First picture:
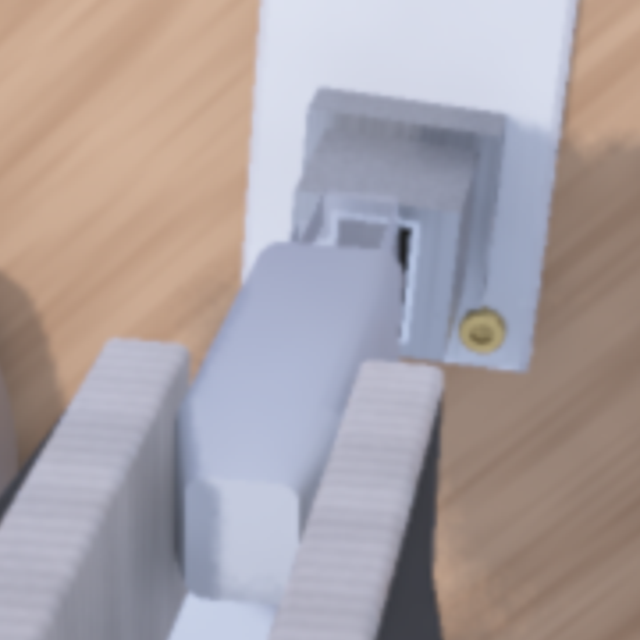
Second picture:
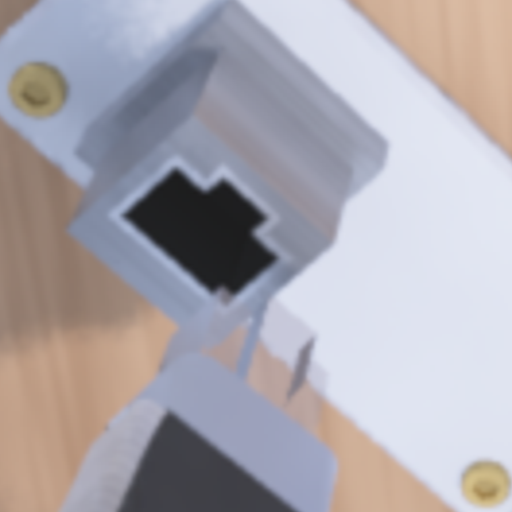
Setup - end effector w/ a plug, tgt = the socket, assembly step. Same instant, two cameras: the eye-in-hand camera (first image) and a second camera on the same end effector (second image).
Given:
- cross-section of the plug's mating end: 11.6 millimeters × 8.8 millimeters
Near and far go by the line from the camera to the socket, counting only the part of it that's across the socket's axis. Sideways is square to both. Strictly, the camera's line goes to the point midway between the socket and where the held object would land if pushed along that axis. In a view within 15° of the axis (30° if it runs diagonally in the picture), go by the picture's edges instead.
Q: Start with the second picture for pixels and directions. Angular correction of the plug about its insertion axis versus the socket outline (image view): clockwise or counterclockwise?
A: clockwise
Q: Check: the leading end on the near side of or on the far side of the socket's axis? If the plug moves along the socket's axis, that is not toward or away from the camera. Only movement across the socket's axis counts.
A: far side
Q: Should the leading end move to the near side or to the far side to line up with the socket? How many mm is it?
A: near side, 3.7 mm
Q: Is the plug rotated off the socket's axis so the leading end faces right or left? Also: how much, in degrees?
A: 0°
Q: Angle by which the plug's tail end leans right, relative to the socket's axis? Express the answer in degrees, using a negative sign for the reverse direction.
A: 0
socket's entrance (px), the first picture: (370, 277)
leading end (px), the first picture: (360, 249)
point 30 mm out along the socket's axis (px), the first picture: (310, 434)
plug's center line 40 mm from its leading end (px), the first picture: (265, 483)
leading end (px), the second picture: (250, 353)
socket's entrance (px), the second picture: (200, 236)
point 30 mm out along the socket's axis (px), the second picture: (133, 414)
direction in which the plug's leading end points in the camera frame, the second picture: [-0.08, -0.45, 0.89]
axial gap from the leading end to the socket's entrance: 10.2 mm
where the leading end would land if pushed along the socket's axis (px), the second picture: (267, 297)
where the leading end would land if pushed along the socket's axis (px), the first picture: (378, 204)
